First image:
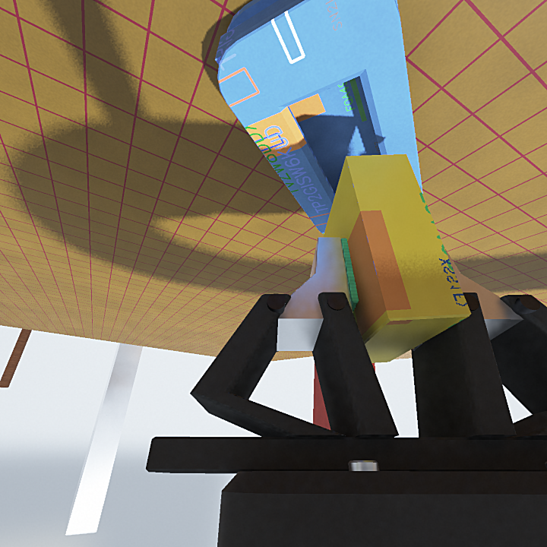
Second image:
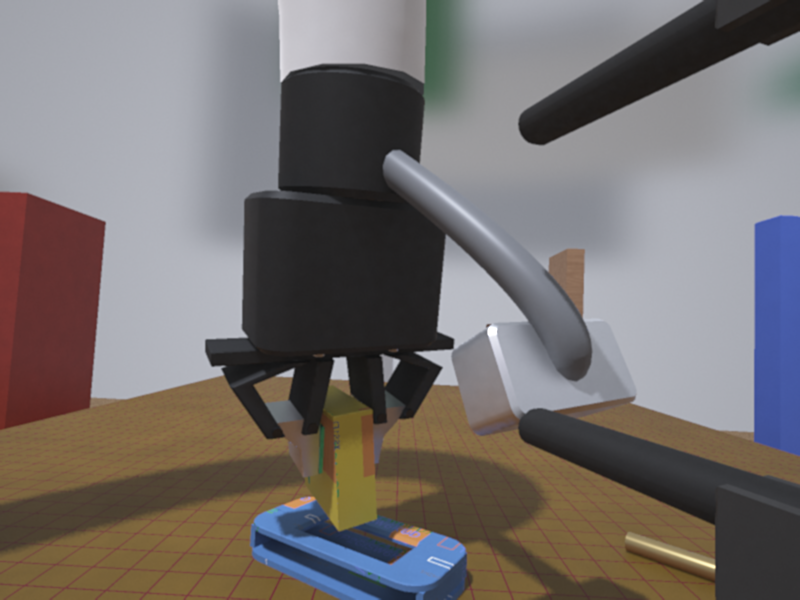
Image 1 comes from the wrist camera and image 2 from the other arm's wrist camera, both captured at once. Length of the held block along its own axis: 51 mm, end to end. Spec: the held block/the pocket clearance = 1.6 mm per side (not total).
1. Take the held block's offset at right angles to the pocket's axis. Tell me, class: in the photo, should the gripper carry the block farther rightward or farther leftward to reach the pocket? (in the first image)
It should carry it farther leftward.

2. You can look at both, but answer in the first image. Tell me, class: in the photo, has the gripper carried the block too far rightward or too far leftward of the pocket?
It has carried it too far rightward.

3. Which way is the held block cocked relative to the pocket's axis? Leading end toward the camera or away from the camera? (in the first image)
away

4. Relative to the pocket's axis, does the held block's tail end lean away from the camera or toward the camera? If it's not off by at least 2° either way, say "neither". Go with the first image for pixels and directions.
toward

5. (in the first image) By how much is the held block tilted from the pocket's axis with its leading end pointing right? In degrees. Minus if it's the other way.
-9

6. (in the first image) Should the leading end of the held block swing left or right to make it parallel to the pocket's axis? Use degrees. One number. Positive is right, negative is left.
9

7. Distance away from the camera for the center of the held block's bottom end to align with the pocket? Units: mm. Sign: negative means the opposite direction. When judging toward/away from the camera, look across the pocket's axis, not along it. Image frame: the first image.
-12.5

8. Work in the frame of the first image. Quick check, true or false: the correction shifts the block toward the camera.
True

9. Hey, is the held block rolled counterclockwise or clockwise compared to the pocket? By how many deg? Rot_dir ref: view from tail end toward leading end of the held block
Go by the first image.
clockwise, 29°

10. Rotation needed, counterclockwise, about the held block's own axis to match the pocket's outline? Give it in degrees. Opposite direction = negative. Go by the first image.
29
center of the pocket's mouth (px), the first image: (347, 158)
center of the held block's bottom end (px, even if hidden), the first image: (354, 208)
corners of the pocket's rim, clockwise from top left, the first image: (287, 109), (359, 79), (391, 194), (339, 206)
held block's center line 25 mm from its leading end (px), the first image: (369, 267)
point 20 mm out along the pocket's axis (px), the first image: (348, 206)
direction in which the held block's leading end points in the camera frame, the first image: [-0.06, -0.88, 0.48]
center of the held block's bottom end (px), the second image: (338, 501)
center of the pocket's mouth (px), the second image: (356, 535)
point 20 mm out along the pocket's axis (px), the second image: (358, 491)
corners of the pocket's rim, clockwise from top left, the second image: (299, 527), (329, 513), (416, 543), (390, 562)
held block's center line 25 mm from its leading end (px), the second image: (335, 451)
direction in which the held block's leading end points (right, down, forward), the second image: [0.04, 1.00, 0.09]
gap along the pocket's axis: 12.2 mm
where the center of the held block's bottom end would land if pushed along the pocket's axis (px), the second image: (336, 527)
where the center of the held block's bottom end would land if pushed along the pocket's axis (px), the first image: (353, 182)
